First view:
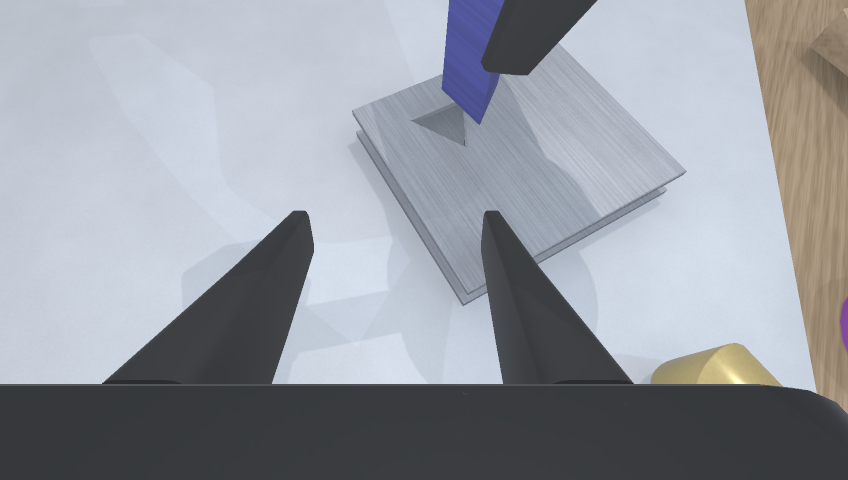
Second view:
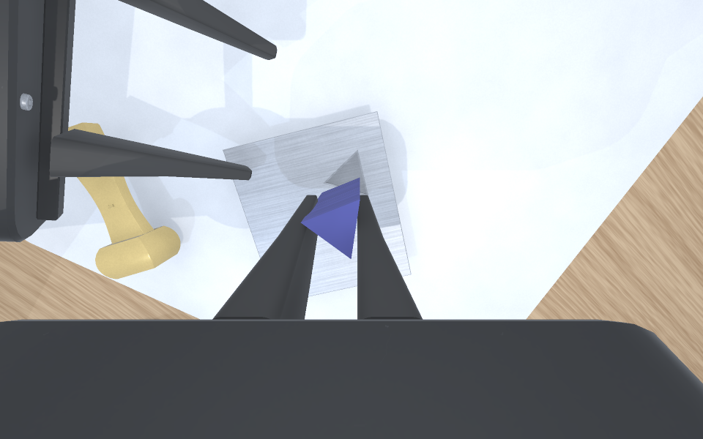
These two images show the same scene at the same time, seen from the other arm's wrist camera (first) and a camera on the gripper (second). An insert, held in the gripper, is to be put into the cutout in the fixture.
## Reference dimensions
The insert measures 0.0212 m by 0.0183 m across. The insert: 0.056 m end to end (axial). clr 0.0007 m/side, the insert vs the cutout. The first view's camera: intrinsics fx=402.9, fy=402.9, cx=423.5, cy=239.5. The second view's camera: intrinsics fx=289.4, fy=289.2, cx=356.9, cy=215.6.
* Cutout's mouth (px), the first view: [446, 119]
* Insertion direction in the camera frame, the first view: [-0.02, 0.43, 0.90]
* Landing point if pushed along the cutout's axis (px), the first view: [469, 119]
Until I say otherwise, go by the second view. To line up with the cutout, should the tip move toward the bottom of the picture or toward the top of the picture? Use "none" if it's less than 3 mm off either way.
Up
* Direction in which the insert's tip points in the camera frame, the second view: [0.01, -0.25, 0.97]
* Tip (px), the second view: [345, 195]
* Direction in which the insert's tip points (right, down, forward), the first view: [-0.03, 0.42, 0.91]
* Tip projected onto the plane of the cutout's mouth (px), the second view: [346, 192]
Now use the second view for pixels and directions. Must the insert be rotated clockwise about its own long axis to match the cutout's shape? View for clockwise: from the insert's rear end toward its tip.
No
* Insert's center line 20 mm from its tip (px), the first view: [481, 53]
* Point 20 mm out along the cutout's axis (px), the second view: [348, 181]
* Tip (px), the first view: [472, 99]
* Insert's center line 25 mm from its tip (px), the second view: [342, 206]
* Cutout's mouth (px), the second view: [349, 176]
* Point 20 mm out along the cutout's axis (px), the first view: [450, 79]
